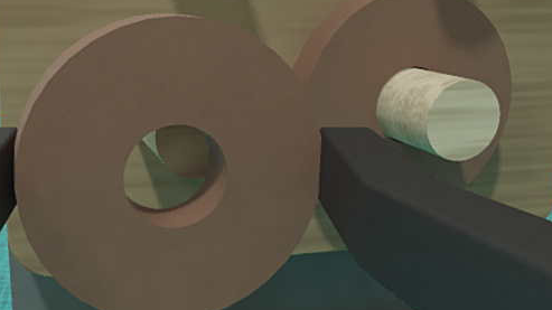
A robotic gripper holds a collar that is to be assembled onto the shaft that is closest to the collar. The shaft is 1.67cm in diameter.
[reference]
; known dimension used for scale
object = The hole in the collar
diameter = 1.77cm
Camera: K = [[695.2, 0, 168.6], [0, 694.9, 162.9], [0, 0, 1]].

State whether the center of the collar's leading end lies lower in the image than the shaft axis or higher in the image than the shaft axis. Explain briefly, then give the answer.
Leading end at [162, 161], shaft at [199, 135]
Gap along the axis ≈ 3.3 mm
Pushed straight on, it lands at [158, 157]
Its miss has a component of 20.0 px down in the image
Scale that way ≈ 5.27 px/mm
Offset = 20.0 / 5.27 = 3.8 mm
Answer: lower
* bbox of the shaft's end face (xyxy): [155, 90, 241, 178]
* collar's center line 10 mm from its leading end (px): [175, 176]
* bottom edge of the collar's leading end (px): [162, 295]
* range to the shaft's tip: 12.9 cm
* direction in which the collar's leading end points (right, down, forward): [-0.23, -0.24, 0.94]
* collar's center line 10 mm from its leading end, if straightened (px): [175, 176]
